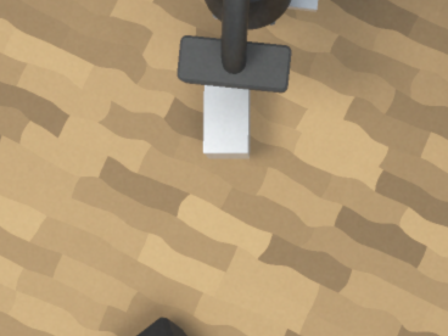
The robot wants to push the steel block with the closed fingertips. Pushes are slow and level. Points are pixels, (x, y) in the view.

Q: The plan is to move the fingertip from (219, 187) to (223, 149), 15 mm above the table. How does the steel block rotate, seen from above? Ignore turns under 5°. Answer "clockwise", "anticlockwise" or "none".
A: none
